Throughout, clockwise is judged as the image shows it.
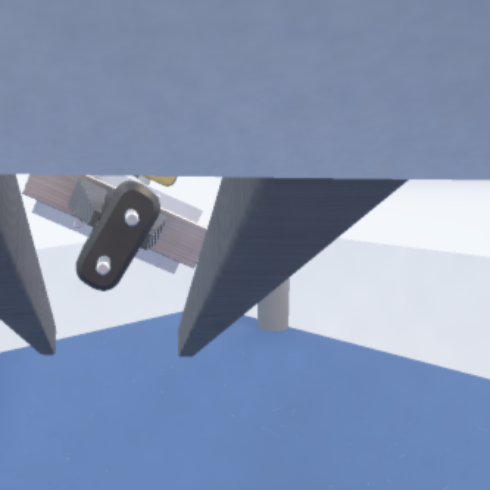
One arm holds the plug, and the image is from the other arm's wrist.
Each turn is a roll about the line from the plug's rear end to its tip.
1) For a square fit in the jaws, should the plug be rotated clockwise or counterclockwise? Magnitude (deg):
Counterclockwise, 7 deg
